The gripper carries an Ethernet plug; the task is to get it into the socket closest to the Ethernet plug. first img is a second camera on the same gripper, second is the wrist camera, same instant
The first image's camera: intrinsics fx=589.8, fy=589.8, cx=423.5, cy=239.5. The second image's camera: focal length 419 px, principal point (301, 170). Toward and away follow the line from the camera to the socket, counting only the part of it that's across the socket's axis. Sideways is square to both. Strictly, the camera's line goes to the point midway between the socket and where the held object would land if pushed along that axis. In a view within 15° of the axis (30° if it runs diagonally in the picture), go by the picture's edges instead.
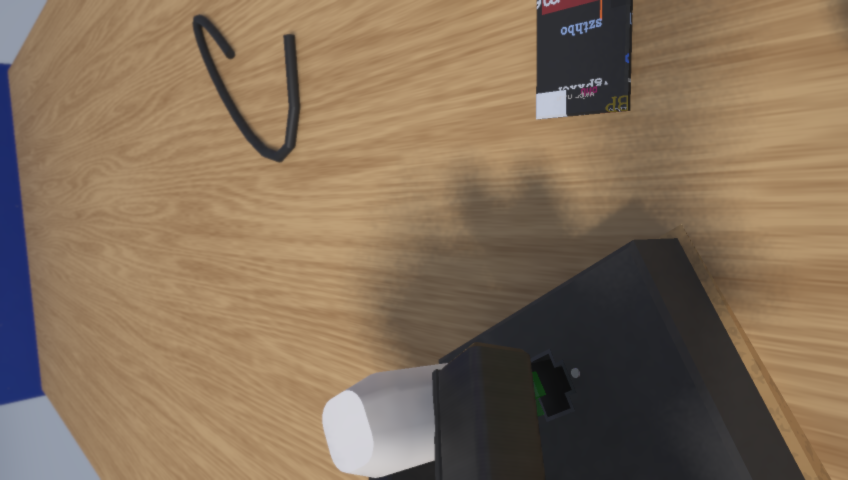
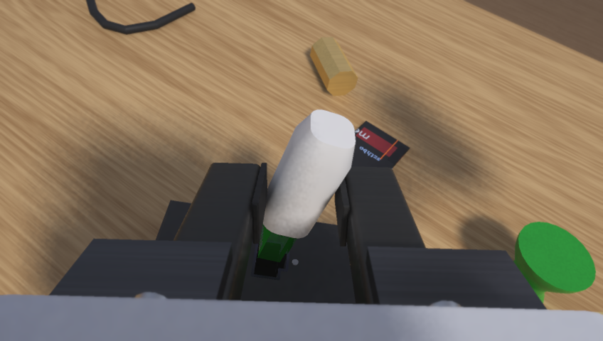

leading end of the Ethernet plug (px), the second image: (270, 243)
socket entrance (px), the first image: (548, 385)
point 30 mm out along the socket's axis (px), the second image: (279, 196)
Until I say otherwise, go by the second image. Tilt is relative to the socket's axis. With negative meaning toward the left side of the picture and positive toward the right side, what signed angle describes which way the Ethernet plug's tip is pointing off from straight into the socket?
-11°
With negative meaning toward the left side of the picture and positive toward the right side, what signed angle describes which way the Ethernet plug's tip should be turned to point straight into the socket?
+11°
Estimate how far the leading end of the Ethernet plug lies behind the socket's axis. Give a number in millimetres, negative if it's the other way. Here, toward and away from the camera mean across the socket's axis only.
0.0
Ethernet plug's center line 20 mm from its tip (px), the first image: (462, 405)
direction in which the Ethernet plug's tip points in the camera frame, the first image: [0.68, 0.07, 0.73]
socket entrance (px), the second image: (267, 258)
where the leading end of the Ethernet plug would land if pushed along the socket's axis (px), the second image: (267, 258)
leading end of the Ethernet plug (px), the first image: (521, 392)
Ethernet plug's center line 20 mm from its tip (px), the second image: (292, 203)
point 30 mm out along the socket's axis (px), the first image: (443, 412)
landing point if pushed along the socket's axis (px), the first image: (547, 385)
